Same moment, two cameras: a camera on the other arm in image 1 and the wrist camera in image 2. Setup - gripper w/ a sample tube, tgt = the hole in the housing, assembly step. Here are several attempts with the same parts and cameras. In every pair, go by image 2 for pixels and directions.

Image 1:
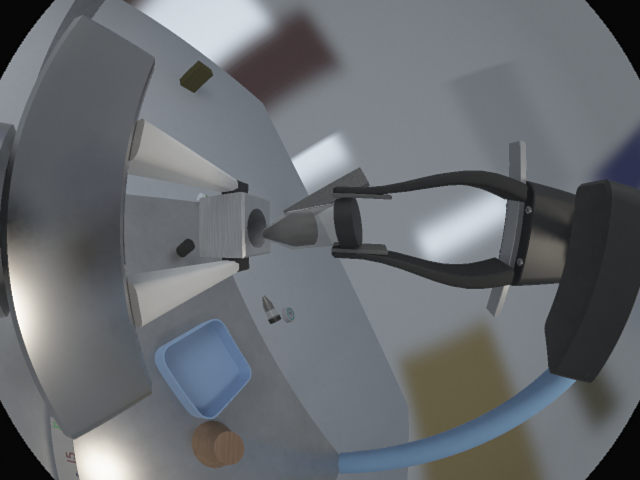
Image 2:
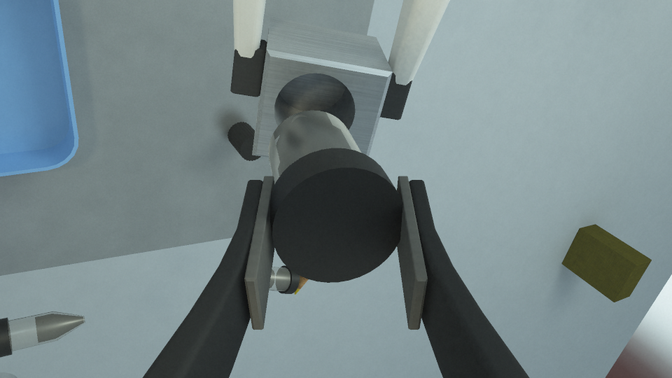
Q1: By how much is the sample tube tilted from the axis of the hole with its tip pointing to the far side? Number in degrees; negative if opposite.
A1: 5
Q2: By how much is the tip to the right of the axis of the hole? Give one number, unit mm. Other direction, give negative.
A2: -4.8
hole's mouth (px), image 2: x=314, y=112
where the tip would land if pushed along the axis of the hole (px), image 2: x=300, y=119

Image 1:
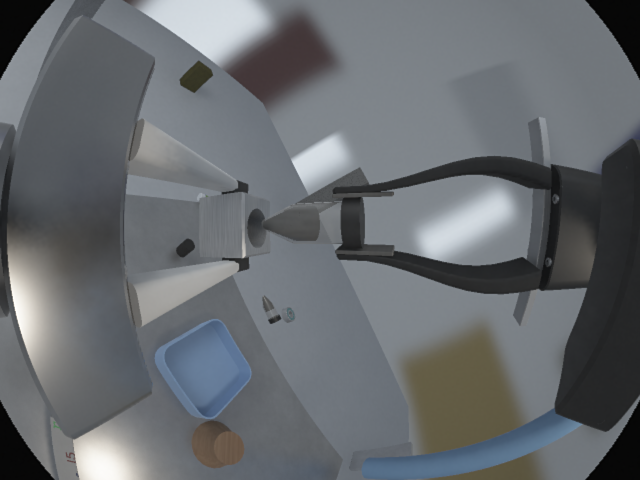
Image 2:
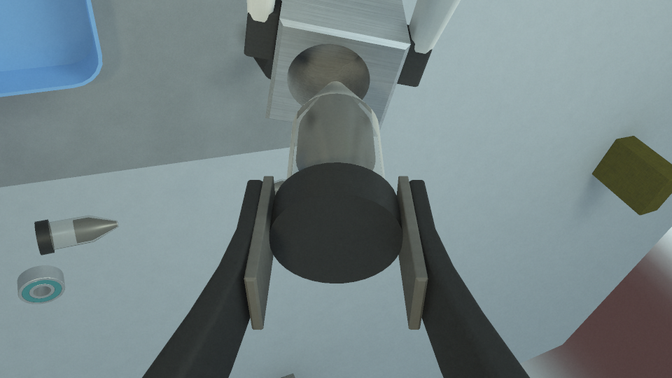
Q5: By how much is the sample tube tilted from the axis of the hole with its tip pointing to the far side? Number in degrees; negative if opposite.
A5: 4
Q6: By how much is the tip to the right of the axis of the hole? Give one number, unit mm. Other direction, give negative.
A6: 2.2
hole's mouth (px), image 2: x=328, y=81
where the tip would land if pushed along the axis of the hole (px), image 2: x=335, y=80

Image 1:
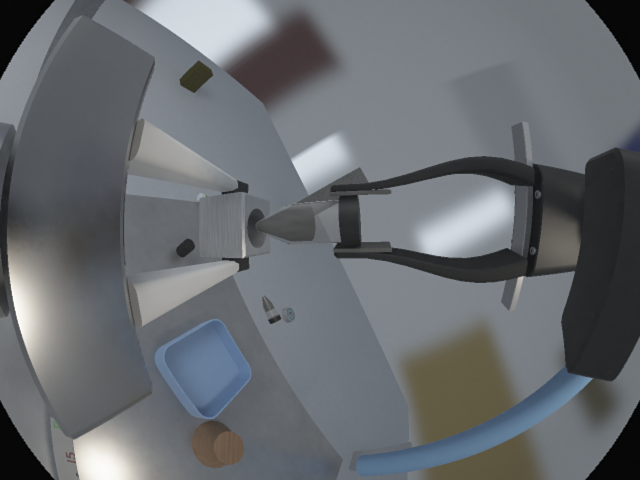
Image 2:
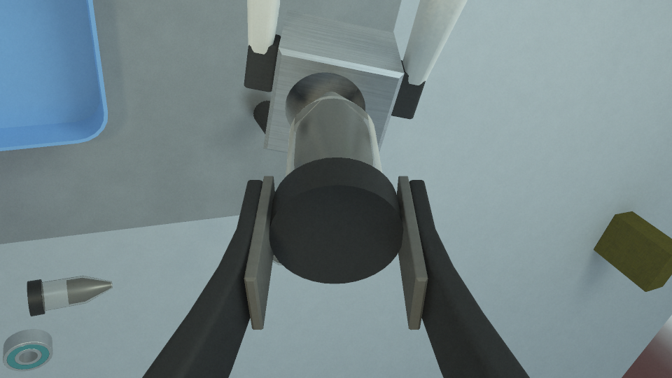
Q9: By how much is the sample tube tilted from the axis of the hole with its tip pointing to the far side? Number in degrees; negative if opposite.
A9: -1
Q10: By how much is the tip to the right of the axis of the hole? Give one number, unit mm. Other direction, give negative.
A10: 1.7
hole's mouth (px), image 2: x=325, y=110
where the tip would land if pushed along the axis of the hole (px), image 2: x=331, y=95

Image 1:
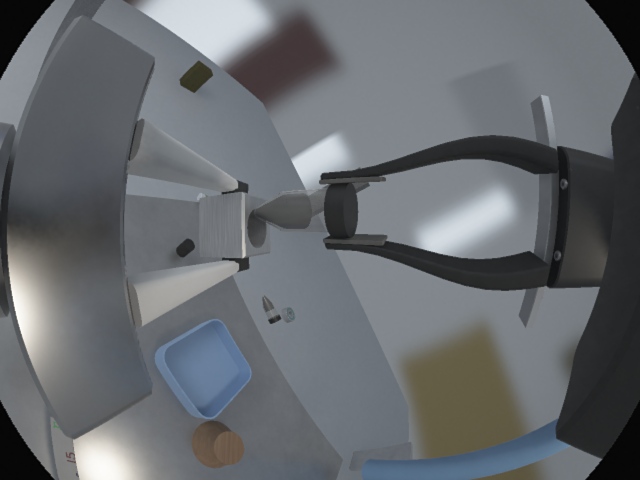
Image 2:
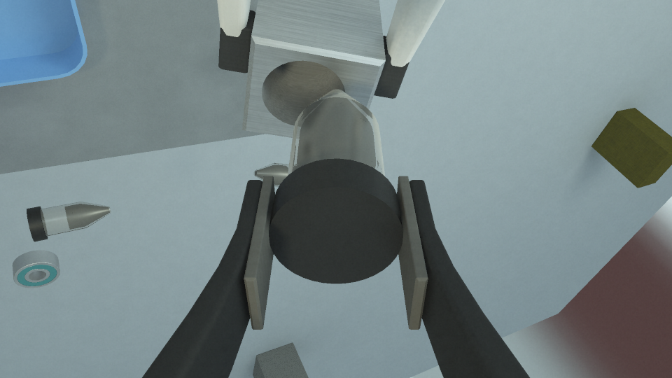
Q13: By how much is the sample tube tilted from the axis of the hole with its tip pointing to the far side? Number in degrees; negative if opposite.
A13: 10
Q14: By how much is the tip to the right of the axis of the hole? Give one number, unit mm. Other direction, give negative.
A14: 10.4
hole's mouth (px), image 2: x=303, y=95
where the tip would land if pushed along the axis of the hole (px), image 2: x=336, y=96

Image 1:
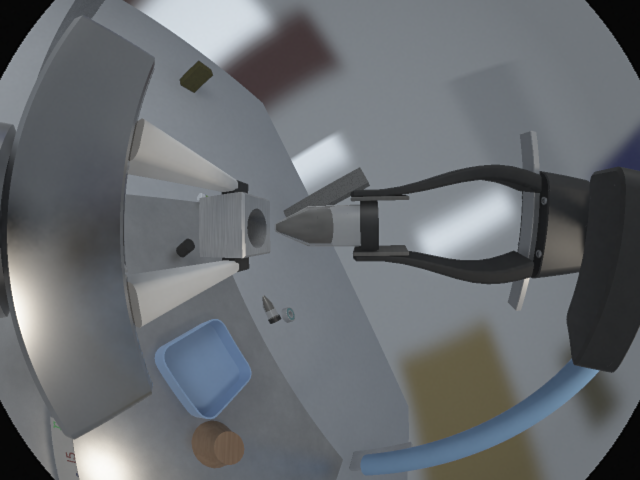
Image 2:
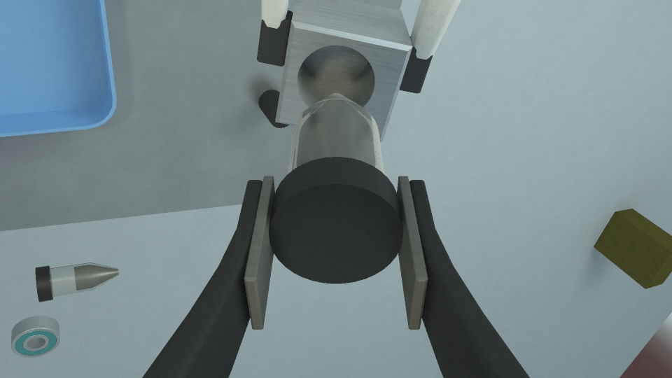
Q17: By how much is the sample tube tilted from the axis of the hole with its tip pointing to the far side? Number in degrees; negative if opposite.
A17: 0
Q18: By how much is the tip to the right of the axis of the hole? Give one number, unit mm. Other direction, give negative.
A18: 0.0
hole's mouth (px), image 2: x=336, y=82
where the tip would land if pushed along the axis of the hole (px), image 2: x=336, y=82

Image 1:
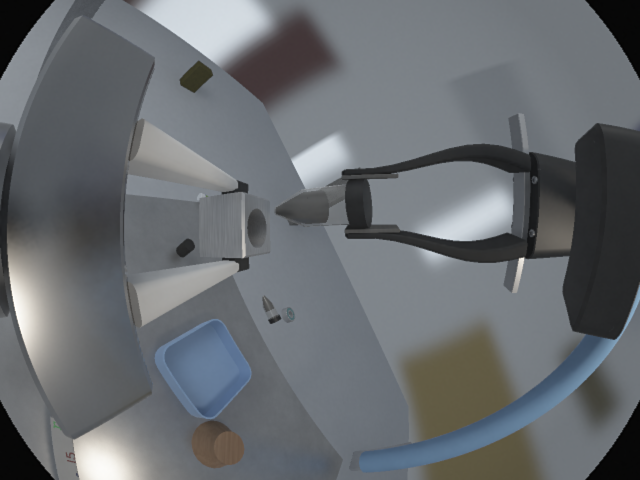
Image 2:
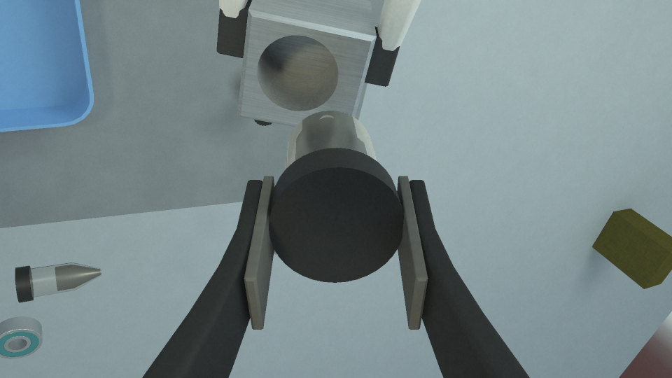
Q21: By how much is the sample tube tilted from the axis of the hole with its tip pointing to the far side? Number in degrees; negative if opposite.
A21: 9
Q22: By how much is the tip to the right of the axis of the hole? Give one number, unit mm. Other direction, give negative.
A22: 10.7
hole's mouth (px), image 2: x=297, y=75
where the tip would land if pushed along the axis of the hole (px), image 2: x=327, y=110
